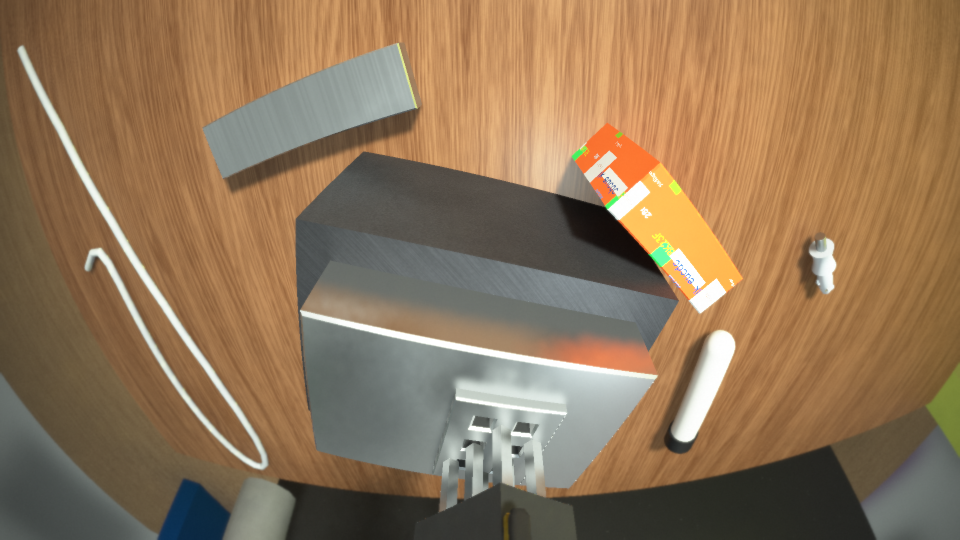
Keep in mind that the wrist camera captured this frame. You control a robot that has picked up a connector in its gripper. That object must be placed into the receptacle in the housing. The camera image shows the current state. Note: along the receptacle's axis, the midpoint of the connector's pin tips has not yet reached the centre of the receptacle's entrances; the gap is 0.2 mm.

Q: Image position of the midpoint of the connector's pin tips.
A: (490, 453)

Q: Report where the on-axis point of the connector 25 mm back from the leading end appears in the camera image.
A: (490, 528)

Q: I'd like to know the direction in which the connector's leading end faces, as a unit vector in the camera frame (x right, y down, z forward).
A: [0.00, -0.54, 0.84]

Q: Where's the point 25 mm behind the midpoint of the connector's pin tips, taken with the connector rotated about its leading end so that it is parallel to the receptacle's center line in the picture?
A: (490, 528)

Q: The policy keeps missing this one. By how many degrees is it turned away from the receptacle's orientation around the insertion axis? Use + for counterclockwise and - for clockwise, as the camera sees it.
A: -26°

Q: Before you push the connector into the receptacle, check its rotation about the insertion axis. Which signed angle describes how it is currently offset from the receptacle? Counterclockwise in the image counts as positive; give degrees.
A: -26°

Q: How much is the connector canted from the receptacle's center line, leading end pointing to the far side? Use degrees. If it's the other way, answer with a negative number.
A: 0

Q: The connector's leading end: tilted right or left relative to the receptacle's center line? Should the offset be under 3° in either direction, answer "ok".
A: ok

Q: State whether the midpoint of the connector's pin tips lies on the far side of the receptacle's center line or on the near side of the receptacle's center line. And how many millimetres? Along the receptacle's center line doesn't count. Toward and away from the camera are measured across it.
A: Far side, 2.4 mm

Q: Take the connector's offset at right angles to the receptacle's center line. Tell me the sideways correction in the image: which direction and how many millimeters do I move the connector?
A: Right, 0.8 mm

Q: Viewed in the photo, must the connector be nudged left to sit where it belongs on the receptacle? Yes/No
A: No
